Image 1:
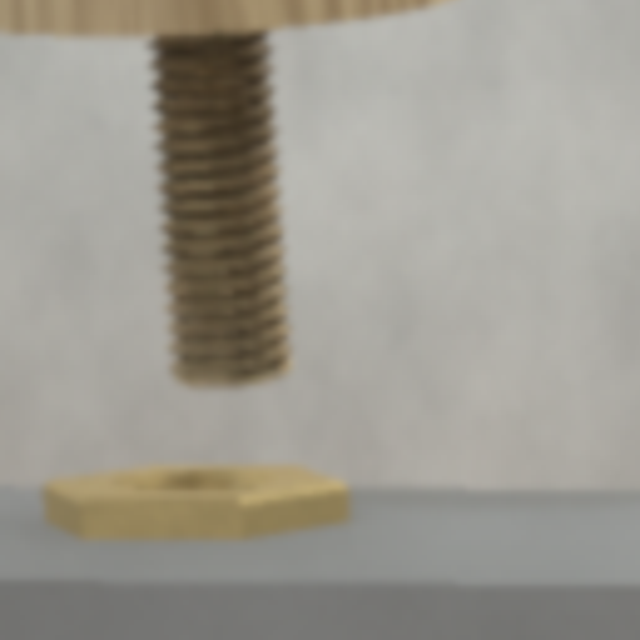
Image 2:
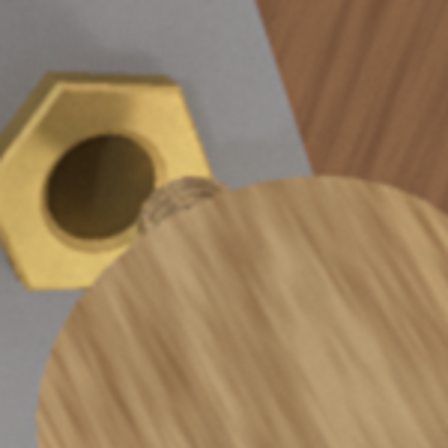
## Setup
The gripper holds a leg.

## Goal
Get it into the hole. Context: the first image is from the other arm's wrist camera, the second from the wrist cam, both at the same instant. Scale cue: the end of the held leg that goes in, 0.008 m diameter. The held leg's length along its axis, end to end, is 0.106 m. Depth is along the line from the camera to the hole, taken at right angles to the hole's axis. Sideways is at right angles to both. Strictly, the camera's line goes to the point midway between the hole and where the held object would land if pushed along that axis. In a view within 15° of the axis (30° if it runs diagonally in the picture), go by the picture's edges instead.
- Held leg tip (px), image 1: (232, 373)
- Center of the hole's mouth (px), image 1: (196, 480)
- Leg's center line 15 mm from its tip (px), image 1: (216, 140)
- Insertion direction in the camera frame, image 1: [0.00, 1.00, 0.04]
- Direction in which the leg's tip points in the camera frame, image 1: [0.03, 0.98, 0.19]
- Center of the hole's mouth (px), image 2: (105, 191)
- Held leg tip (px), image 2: (187, 220)
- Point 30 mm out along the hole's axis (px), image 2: (281, 384)
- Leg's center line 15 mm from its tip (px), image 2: (244, 325)
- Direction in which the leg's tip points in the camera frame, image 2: [-0.37, -0.57, 0.73]
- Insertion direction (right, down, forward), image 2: [-0.52, -0.51, 0.69]
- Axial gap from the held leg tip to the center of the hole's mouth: 6.3 mm
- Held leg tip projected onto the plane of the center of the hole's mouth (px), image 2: (153, 184)
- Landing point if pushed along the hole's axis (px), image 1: (233, 473)
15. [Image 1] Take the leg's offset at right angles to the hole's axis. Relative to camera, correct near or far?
Near
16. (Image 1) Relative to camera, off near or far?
Far
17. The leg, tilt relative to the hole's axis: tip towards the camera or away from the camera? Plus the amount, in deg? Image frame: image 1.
9° away
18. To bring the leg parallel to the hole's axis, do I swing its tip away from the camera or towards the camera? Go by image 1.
Towards
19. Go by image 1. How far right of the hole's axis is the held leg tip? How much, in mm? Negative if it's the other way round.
2.3
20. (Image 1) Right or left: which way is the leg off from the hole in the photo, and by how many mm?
Right, 2.3 mm
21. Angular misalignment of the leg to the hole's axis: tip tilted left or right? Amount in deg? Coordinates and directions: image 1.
3° right
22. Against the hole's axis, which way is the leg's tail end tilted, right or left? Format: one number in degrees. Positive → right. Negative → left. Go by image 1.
-3
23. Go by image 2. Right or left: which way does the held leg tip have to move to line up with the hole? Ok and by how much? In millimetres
3.0 mm left
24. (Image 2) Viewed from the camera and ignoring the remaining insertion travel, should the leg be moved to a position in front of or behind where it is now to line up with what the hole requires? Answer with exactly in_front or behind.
in_front
